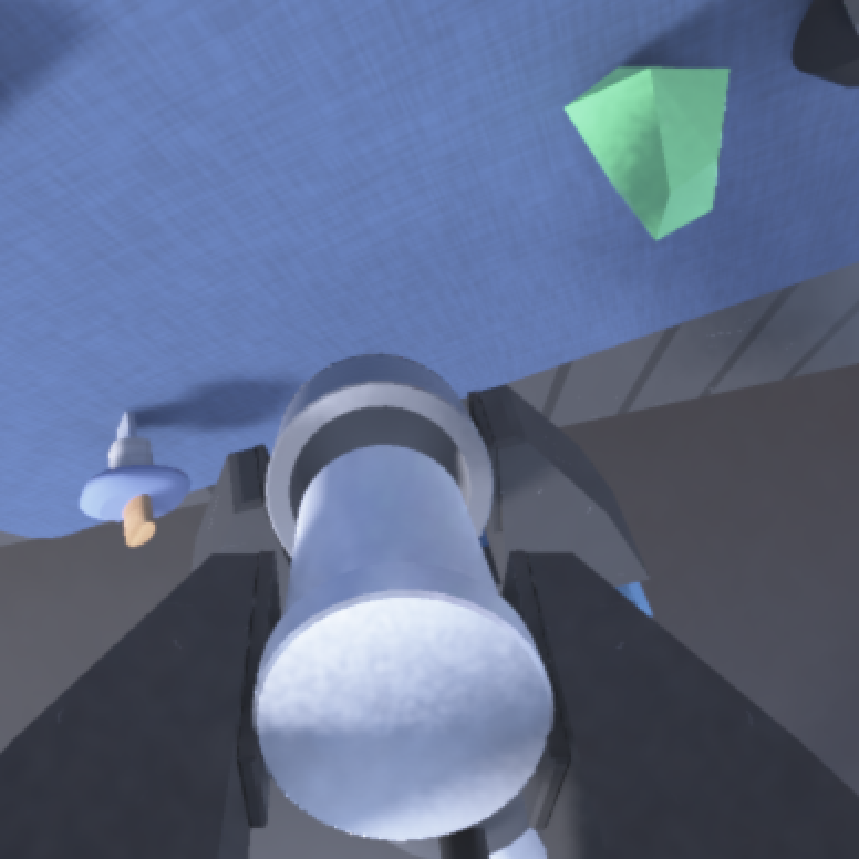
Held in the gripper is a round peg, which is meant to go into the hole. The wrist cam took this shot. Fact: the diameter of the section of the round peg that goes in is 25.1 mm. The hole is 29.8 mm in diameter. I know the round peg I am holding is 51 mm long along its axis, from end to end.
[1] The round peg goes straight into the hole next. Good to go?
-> Yes. It's lined up and straight, so slide it straight in.
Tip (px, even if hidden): (382, 521)
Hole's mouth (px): (379, 494)
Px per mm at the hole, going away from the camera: 5.7
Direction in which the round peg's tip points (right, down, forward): [0.01, -0.39, 0.92]
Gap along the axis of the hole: 11.7 mm
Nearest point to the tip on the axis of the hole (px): (382, 521)
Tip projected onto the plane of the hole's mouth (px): (379, 494)
